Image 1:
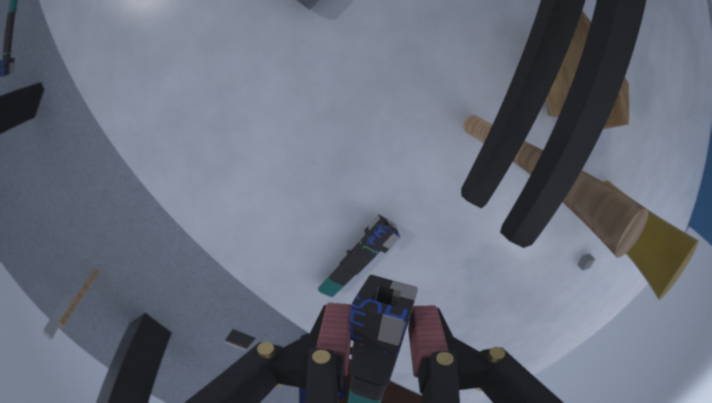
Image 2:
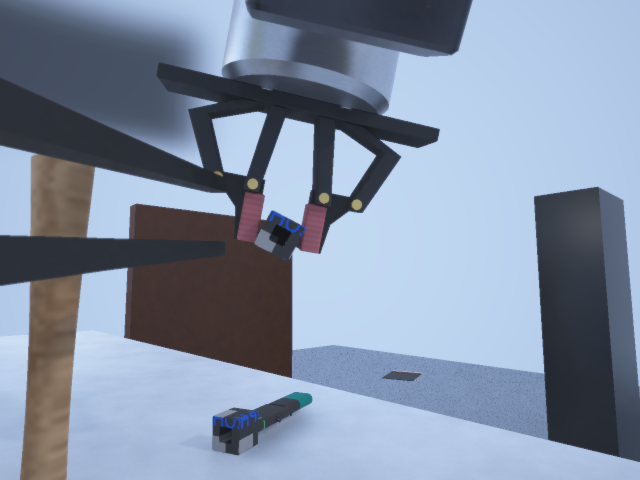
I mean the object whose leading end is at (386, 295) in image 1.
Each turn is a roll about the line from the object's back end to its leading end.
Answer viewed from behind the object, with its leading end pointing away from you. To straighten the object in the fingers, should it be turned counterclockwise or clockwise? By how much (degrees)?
18° clockwise
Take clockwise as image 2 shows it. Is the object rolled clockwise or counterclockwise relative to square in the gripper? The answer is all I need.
clockwise
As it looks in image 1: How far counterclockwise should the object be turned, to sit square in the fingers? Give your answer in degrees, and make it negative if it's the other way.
+18
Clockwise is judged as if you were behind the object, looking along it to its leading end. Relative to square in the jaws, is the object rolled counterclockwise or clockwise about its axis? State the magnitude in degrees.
18° counterclockwise
